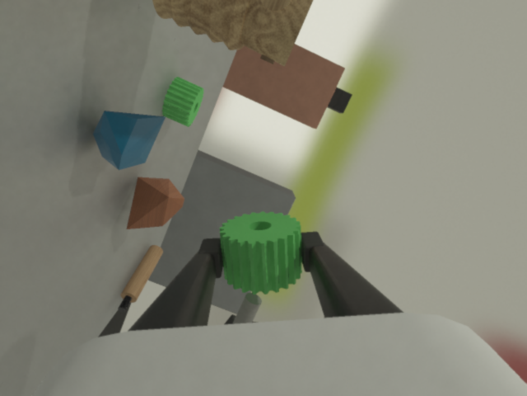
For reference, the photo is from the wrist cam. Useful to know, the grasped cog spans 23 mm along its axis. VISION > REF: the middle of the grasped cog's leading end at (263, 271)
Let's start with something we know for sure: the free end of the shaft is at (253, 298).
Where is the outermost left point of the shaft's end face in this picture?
(245, 294)

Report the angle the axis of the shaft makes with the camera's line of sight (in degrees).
57

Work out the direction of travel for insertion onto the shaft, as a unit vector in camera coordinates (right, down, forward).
[-0.38, 0.88, 0.29]

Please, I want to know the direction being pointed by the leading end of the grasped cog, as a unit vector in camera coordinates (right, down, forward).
[0.06, 0.95, 0.30]

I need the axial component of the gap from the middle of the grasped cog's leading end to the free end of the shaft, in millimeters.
13.6

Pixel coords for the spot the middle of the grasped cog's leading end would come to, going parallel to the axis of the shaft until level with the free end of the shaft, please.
(252, 295)

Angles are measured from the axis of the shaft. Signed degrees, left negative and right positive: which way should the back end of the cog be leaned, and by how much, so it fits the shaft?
+25°

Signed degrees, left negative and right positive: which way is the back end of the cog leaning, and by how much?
-25°

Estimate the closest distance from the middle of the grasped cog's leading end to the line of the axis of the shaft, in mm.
2.4
